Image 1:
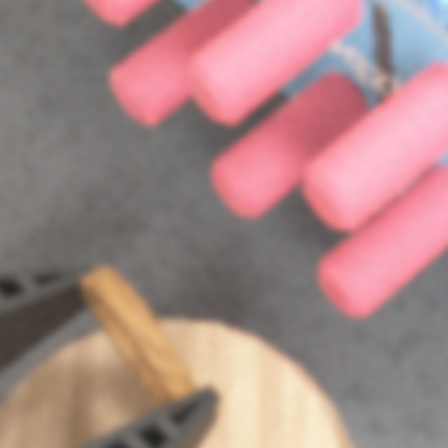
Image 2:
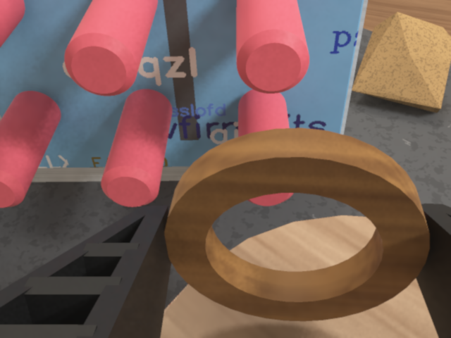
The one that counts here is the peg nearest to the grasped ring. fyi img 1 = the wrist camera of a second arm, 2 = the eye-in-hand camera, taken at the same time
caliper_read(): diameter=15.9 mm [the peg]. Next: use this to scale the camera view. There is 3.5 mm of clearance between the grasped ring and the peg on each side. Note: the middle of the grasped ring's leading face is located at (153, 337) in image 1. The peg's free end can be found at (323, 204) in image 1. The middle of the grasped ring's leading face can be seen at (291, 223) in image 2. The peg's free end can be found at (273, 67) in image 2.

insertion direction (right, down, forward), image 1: [0.72, -0.65, 0.24]
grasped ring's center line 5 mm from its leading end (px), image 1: (133, 352)
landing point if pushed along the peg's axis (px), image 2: (273, 58)
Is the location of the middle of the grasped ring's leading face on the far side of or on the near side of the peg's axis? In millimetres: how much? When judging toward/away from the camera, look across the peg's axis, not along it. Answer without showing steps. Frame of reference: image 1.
near side, 2.0 mm
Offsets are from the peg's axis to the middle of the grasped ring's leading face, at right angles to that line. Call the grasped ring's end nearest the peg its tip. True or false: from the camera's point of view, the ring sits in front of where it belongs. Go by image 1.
True
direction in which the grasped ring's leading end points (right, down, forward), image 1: [0.78, -0.59, 0.22]
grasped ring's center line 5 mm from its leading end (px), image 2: (291, 251)
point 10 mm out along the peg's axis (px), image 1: (287, 233)
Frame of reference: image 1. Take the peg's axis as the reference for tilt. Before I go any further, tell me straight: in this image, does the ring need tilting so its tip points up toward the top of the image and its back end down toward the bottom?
Yes
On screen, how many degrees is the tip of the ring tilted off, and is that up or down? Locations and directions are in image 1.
4.4°, down
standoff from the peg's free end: 45.6 mm
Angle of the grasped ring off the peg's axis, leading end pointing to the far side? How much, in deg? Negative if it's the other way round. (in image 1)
-1.9
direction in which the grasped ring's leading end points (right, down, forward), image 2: [0.10, -0.67, 0.73]
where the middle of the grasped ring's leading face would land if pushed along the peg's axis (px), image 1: (322, 197)
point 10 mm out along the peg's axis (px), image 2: (276, 94)
